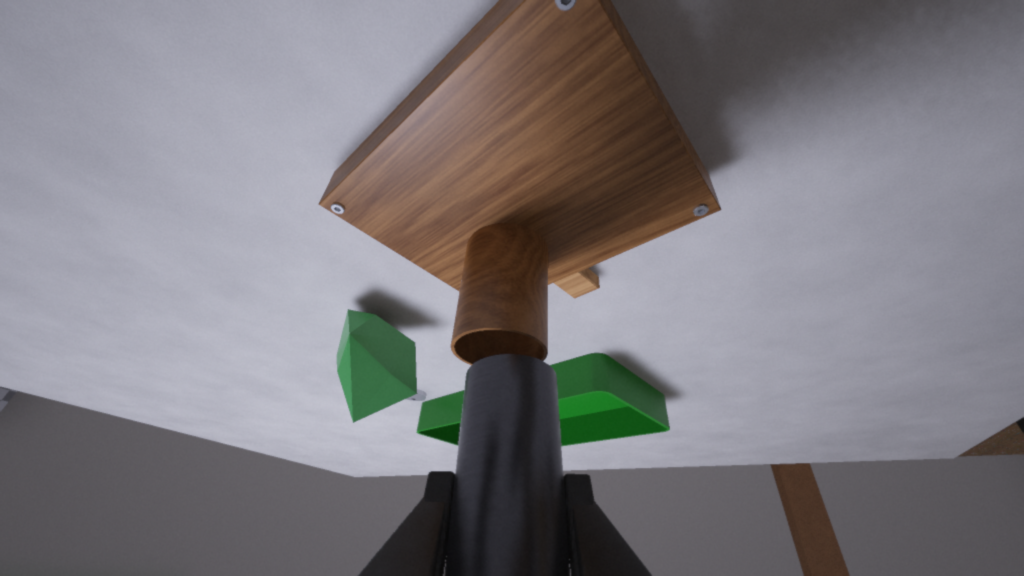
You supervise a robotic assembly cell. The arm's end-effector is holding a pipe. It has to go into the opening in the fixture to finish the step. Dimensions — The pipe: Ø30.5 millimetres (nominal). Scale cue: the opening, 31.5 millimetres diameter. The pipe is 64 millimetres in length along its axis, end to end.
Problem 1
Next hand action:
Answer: Swing the pipe's back end 7° away from the viewer, pivoting on its leading end. Move the pipe 4.8 mm to the left. Then slide it straight in.
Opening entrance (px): x=499, y=351
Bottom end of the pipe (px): x=511, y=378
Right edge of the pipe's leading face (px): x=556, y=380
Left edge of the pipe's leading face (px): x=465, y=377
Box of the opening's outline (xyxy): [454, 329, 544, 370]
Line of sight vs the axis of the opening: 64°
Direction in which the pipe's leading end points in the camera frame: [0.02, -0.74, 0.67]
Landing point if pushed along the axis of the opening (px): x=512, y=353
